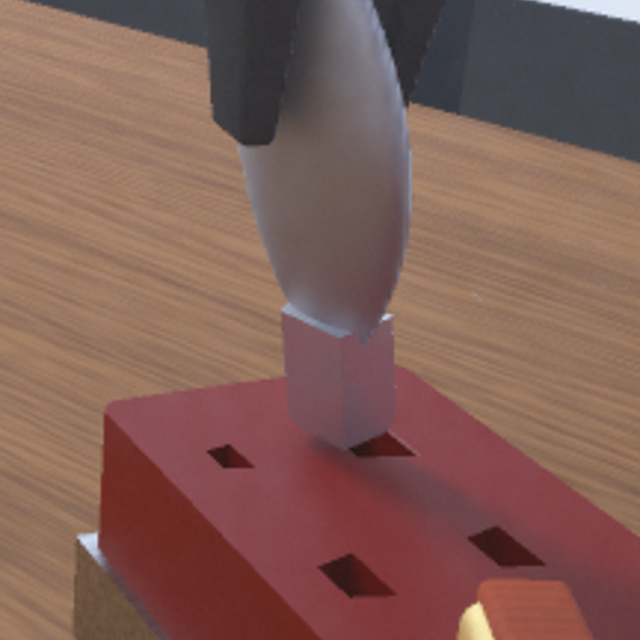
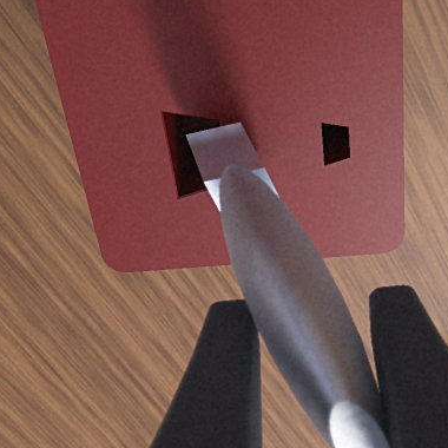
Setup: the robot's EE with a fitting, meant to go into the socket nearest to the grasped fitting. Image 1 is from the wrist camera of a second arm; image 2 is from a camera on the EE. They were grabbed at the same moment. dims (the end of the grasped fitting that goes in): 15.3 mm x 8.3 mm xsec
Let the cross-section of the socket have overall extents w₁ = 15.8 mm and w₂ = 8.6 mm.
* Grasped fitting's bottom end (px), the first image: (336, 427)
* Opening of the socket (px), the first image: (364, 435)
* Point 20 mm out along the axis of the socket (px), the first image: (380, 308)
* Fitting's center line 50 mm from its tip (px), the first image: (319, 112)
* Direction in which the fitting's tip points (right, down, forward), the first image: [0.12, 0.79, 0.60]
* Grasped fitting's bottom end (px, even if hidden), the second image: (228, 157)
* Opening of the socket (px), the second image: (197, 154)
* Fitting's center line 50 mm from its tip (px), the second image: (306, 325)
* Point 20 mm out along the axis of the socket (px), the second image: (188, 224)
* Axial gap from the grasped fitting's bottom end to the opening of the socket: 2 mm
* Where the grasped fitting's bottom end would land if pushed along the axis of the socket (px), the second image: (229, 150)
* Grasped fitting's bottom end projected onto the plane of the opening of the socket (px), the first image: (334, 441)
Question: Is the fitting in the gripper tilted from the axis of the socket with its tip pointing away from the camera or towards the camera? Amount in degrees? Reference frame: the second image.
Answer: Away, 9°
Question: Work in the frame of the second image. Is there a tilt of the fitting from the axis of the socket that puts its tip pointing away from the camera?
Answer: Yes
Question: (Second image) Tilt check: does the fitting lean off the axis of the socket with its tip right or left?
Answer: Left
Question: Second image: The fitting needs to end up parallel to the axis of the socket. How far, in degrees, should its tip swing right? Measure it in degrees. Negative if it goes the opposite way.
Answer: 12
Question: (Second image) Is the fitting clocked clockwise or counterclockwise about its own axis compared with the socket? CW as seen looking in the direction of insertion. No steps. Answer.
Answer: Counterclockwise
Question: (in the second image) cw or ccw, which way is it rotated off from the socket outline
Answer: ccw
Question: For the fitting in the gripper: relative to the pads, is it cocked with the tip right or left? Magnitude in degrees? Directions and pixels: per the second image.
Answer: Left, 12°
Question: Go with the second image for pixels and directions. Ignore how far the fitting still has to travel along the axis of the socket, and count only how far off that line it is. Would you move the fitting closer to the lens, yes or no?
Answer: No
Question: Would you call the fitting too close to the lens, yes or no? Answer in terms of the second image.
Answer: Yes
